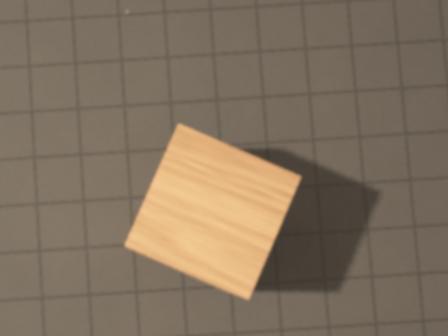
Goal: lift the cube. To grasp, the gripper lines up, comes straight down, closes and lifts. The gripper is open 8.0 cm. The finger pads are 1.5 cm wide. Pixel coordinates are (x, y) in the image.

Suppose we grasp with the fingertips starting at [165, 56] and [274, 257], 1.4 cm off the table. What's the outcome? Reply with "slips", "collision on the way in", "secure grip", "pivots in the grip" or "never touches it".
slips
